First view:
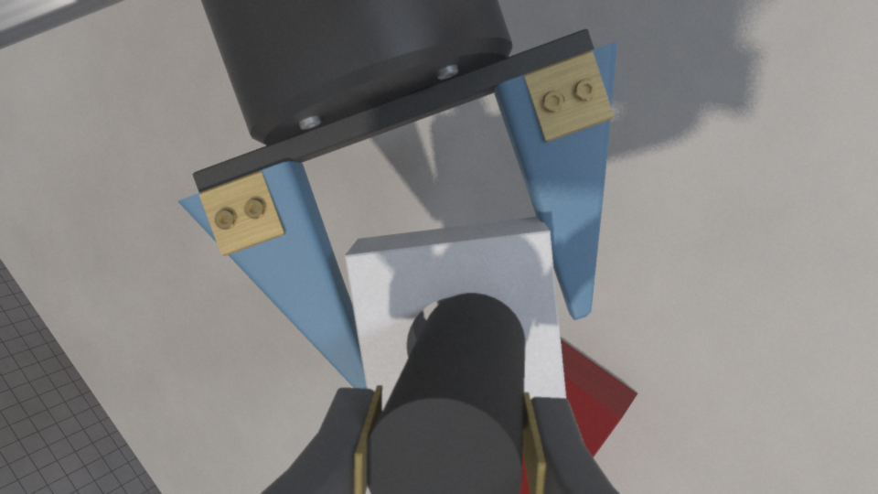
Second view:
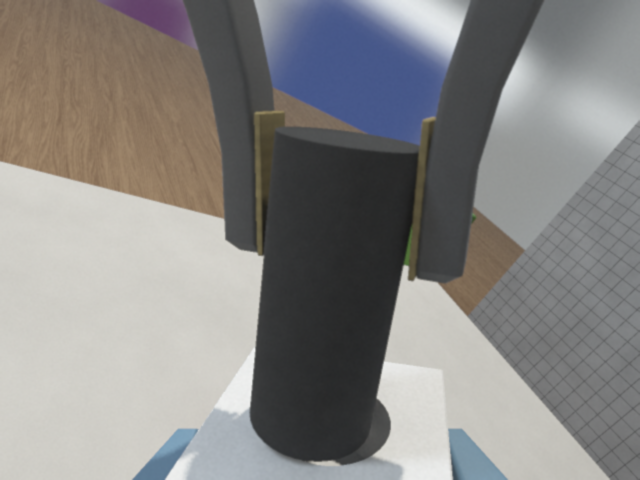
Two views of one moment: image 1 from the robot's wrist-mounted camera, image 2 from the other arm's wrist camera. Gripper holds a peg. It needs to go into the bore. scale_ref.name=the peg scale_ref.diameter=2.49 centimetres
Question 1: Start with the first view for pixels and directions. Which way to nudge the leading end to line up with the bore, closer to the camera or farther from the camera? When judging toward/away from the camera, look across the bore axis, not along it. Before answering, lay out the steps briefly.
The first view: leading end at (473,342), bore at (458,346)
The second view: leading end at (310,413), bore at (328,417)
Let g be the gap along the axis, d the offset away from the first view's camera, and s the offset to the right in the first view
s ≈ 3.5 mm
In the first view it looks -1.1 mm out along the axis: 0.36 g + 0.93 d - 0.03 s = -1.1
In the second view it looks 0.7 mm out along the axis: 0.78 g + 0.61 d + 0.17 s = 0.7
Solving: g = 1.4 mm, d = -1.6 mm
Answer: farther
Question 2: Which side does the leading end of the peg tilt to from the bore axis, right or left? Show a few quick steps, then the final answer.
Leading end at (473,342)
50 mm back along its center line: (446,452)
If it were straight, that would be at (477,453)
The difference has a component of 31.2 px left
At about 6.11 px/mm, that's 31.2 / 6.11 = 5.1 mm
Its tail end leans asin(5.1 / 50) = 6° that way, so its leading end points right
Answer: right
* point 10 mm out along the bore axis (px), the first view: (458,363)
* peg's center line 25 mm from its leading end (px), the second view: (326,304)
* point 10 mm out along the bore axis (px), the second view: (330,376)
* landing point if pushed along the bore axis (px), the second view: (310,418)
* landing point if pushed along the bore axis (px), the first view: (473,340)
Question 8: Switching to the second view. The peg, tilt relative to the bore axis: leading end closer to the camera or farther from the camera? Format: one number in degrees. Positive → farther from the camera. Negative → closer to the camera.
2
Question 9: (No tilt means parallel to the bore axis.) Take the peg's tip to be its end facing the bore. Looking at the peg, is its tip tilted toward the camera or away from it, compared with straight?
away
